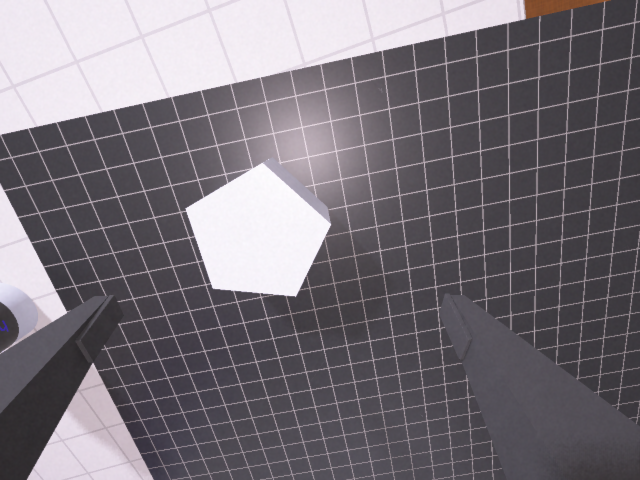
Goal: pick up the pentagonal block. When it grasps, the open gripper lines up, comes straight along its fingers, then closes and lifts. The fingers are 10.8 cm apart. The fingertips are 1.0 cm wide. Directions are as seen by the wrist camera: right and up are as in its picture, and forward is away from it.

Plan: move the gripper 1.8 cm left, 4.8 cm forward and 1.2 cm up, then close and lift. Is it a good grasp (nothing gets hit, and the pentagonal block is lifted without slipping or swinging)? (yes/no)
no

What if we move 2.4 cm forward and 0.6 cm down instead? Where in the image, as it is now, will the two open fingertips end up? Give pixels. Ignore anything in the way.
(156, 307) and (419, 305)

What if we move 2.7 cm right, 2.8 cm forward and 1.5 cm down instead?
(226, 326) and (480, 325)

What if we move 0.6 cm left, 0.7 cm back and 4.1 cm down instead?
(86, 439) and (429, 434)

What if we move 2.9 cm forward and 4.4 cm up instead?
(162, 187) and (416, 188)

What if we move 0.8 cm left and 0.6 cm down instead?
(97, 324) and (419, 322)

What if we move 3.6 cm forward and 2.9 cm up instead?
(169, 223) and (411, 223)

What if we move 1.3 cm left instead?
(81, 304) and (404, 303)
